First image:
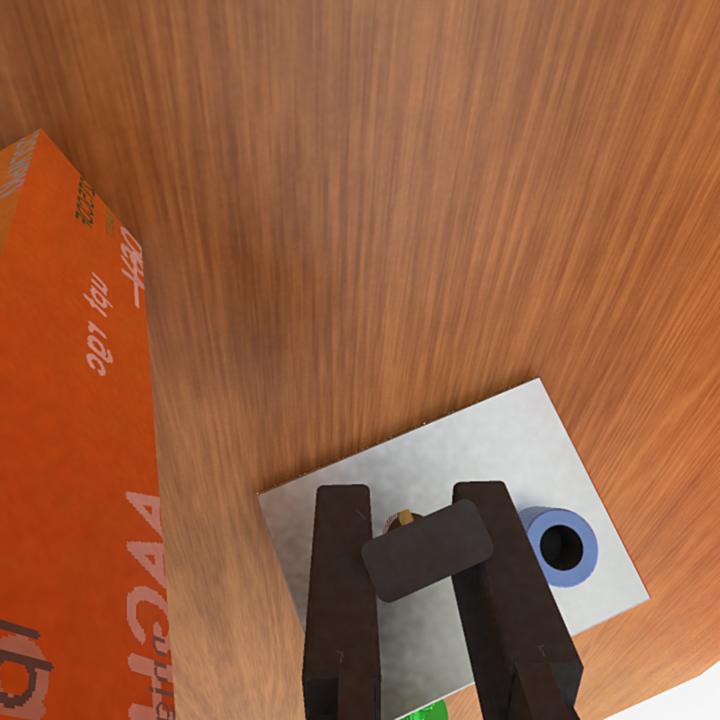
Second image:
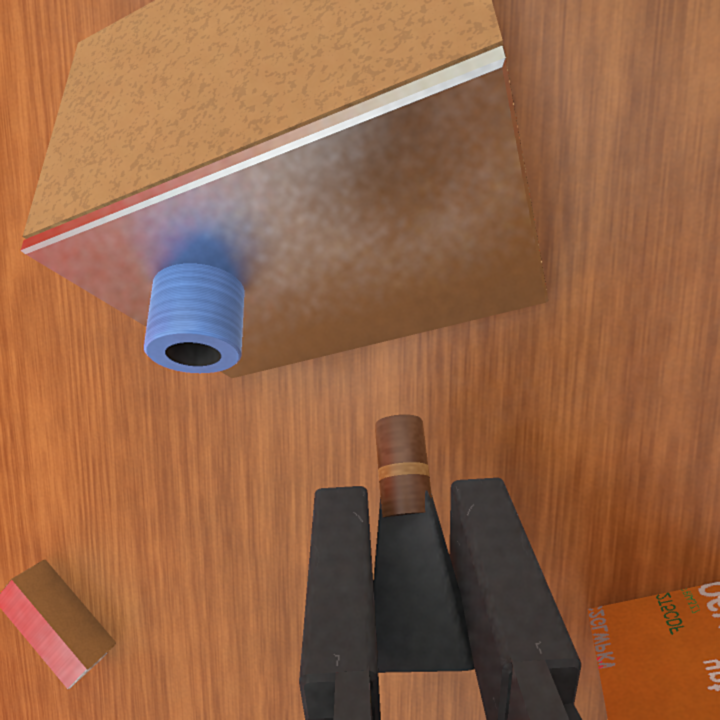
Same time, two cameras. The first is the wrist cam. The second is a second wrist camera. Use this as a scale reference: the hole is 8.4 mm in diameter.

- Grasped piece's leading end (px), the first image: [403, 534]
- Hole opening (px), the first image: [561, 547]
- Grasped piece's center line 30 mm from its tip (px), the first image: [424, 548]
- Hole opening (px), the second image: [193, 354]
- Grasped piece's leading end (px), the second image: [398, 421]
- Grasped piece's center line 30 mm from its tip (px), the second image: [420, 645]
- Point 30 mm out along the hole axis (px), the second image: [173, 561]
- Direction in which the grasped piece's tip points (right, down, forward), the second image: [-0.06, -0.91, 0.41]
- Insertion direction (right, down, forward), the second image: [-0.05, -0.90, 0.44]
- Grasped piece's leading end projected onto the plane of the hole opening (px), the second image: [392, 354]
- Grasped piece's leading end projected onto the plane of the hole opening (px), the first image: [398, 528]
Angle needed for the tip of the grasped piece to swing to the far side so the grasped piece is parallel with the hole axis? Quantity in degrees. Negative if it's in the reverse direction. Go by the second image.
+2
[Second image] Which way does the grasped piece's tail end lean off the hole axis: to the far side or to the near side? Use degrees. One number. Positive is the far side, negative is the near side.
+2
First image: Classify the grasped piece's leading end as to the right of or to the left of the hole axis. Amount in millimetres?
Left, 31.1 mm
